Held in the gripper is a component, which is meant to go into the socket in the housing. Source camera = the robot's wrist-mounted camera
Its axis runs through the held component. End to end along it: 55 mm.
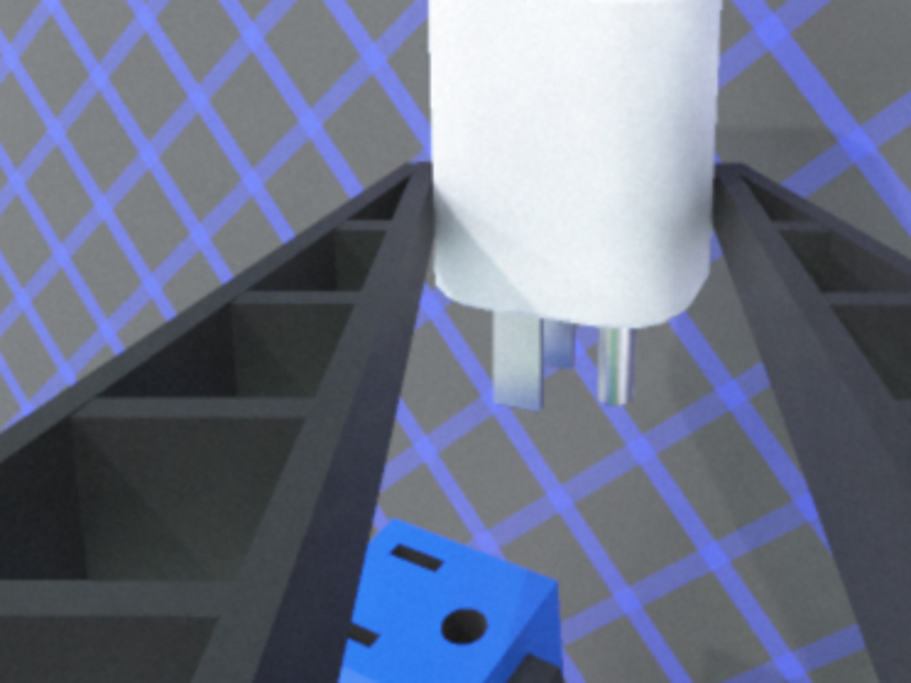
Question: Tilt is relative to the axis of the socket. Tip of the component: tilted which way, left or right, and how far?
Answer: 4° to the left

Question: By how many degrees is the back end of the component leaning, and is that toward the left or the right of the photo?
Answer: 4°, toward the right.

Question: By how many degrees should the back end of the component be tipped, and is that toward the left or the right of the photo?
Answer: 4°, toward the left.

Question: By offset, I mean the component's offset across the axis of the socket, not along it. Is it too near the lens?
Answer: No

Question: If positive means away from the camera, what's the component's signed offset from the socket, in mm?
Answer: +25.4 mm

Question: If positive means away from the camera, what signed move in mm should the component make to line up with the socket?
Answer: -25.4 mm

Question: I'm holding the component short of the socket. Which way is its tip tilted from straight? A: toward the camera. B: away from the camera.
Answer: A

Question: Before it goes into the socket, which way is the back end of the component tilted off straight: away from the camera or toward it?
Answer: The back end is tilted 7° away from the camera.

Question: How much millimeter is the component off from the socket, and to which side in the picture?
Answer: 20.6 mm to the right

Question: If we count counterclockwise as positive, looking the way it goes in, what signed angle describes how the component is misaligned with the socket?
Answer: 10°

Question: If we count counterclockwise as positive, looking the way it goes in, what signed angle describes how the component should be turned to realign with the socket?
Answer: -10°
